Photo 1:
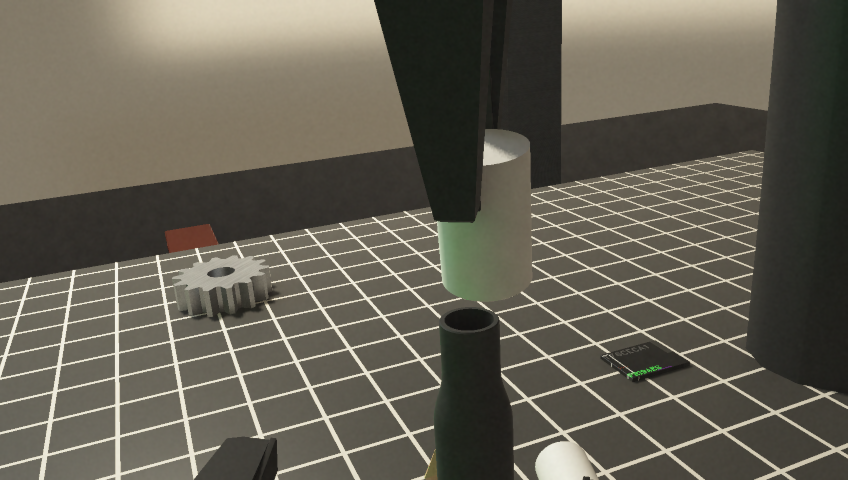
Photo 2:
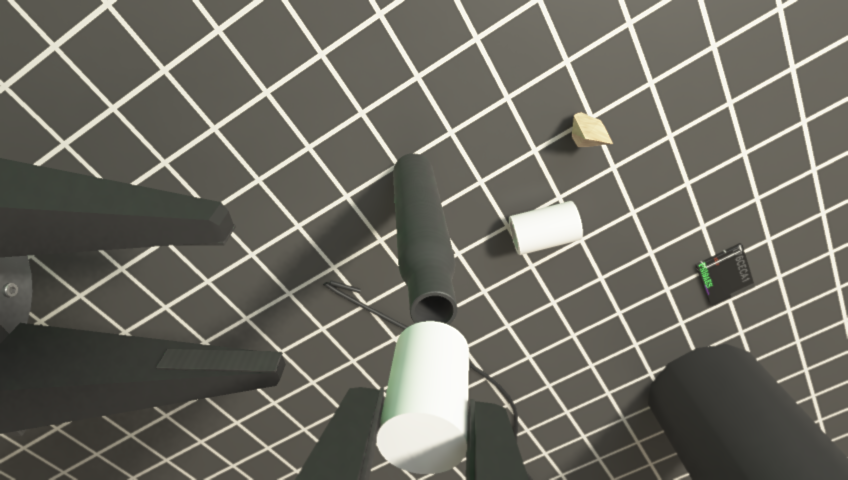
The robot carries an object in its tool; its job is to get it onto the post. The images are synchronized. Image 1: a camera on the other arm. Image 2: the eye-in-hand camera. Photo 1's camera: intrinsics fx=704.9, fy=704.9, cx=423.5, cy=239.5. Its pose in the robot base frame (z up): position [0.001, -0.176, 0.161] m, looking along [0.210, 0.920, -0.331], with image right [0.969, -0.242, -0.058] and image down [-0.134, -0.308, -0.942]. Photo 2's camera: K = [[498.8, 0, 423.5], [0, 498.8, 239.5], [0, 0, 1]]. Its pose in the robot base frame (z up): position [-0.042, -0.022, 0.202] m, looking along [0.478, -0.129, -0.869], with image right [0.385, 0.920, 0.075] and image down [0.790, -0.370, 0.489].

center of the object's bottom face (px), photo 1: (486, 277)
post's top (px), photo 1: (469, 319)
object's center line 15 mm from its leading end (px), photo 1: (483, 213)
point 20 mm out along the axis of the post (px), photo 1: (465, 231)
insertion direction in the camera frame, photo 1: [0.06, 0.94, 0.33]
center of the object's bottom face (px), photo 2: (432, 349)
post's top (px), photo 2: (434, 311)
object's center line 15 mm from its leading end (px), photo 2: (427, 393)
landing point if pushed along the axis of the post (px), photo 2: (428, 324)
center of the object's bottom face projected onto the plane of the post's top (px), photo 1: (488, 322)
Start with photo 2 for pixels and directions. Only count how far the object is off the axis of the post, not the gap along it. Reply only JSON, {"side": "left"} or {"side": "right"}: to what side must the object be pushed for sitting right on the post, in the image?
{"side": "right"}
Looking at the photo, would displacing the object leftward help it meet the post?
No
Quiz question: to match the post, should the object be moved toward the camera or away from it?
Toward it
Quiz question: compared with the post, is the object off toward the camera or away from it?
Away from it
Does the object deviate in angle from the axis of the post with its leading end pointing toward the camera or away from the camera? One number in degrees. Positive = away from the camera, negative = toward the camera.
1.4
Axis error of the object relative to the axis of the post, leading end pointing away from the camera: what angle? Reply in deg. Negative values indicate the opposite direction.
1.4
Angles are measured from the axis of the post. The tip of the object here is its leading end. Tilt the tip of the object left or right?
Left
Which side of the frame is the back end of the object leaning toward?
Left
